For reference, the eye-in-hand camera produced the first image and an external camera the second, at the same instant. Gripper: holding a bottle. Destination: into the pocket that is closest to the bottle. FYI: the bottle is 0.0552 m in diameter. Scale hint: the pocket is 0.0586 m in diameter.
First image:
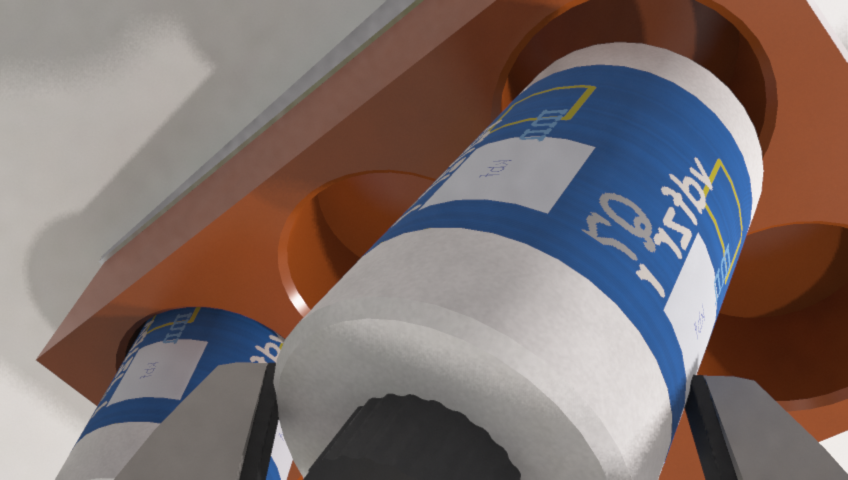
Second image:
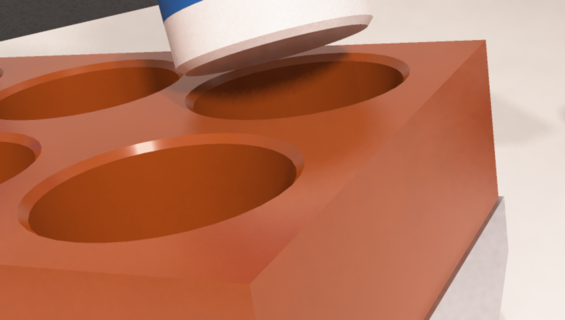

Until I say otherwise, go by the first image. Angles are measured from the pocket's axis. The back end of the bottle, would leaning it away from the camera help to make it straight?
Yes
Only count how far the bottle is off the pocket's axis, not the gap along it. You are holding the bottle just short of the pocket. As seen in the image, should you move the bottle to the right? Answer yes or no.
Yes
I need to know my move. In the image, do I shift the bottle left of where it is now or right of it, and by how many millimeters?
Right of it, 1 mm
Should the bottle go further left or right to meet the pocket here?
right
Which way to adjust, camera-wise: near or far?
Near.
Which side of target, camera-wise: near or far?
Far.
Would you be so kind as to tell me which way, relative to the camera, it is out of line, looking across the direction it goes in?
Away from the camera
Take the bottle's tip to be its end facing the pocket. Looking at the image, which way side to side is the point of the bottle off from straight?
Right
